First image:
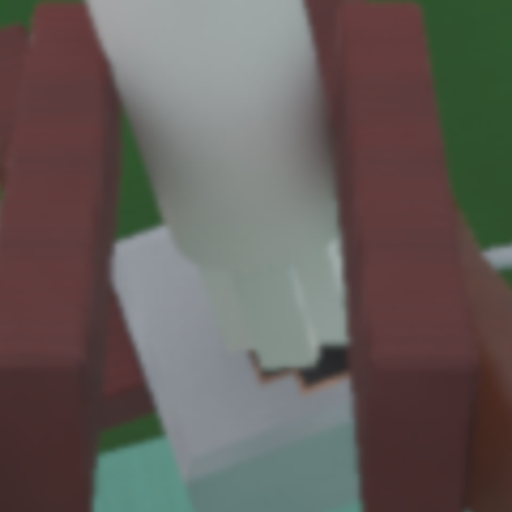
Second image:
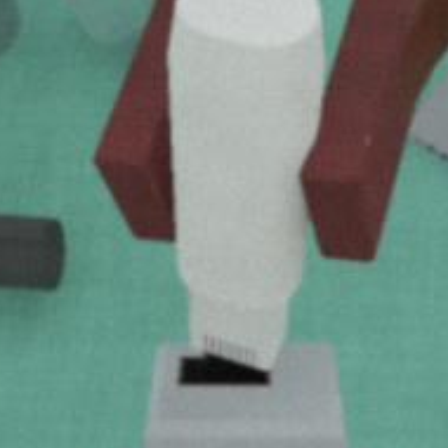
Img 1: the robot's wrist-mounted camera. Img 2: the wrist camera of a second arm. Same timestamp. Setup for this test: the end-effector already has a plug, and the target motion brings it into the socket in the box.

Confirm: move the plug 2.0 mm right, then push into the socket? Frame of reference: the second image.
Not yet. That move goes the wrong way. Swing the plug's rear end 22.4 degrees away from the camera, pivoting on its tip. Turn it 20.3 degrees counterclockwise, as seen from its rear end. Shift the plug 2.0 mm left. Then slide it straight in.
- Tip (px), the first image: (291, 318)
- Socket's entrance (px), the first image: (310, 321)
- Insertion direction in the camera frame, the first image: [0.07, 0.45, 0.89]
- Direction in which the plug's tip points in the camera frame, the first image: [0.22, 0.73, 0.65]
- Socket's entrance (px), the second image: (224, 370)
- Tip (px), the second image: (238, 342)
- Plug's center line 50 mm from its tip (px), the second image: (247, 31)
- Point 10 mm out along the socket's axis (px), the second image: (223, 308)
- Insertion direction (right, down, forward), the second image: [0.00, 0.82, 0.58]
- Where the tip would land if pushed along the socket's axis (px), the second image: (238, 369)
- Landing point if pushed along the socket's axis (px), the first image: (292, 332)
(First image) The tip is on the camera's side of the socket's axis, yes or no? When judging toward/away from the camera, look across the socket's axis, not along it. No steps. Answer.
Yes
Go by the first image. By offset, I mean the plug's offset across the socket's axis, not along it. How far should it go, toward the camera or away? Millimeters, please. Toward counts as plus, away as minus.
-0.9 mm
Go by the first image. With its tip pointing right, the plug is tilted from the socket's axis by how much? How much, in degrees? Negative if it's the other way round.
7.9
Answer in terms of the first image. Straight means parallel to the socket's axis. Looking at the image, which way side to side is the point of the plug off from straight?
Right
